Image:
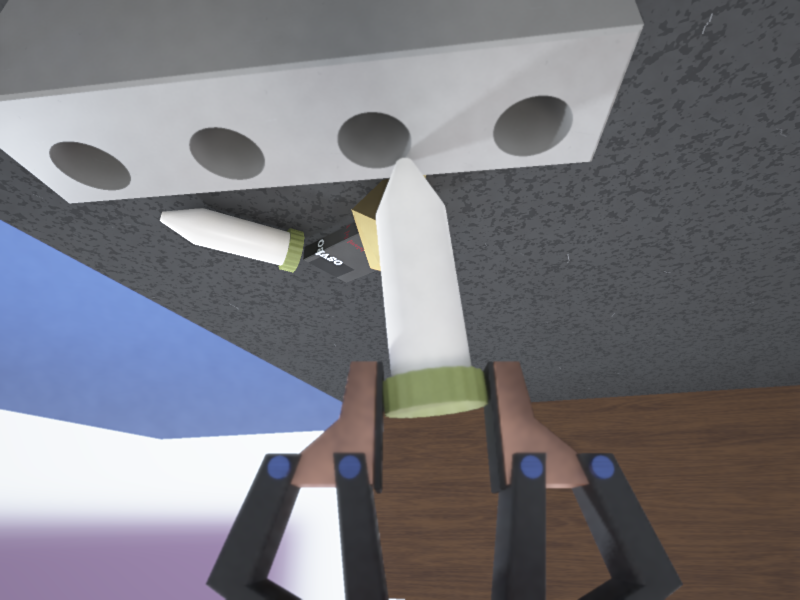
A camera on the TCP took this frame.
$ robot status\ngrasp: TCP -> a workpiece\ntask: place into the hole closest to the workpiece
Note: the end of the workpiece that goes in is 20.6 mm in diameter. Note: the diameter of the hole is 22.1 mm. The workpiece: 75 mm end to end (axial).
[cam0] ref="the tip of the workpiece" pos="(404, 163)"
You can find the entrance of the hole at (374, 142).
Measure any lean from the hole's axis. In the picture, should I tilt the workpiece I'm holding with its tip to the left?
No
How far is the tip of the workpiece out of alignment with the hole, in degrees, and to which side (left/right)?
6 degrees, left
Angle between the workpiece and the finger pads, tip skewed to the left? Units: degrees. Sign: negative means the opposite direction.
6
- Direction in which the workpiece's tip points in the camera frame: [-0.10, -0.93, 0.36]
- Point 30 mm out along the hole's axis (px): (371, 225)
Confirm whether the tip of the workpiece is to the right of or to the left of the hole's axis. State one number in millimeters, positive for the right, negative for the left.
9.0
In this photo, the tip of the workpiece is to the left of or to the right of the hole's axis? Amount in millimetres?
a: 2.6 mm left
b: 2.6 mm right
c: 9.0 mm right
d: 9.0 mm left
c
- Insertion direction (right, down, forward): [0.00, -0.90, 0.44]
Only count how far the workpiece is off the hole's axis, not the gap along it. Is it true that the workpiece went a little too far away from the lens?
Yes
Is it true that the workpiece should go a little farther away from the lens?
No
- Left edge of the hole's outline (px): (337, 141)
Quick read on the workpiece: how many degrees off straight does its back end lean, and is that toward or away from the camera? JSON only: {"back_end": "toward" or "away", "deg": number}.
{"back_end": "away", "deg": 4}
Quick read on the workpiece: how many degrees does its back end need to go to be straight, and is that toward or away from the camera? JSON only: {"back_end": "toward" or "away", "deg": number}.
{"back_end": "toward", "deg": 4}
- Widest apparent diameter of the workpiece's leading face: 17 px
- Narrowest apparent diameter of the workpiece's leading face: 11 px
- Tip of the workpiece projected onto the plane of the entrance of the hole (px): (404, 159)
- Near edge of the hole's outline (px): (373, 111)
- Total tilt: 7°
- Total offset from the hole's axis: 11.2 mm
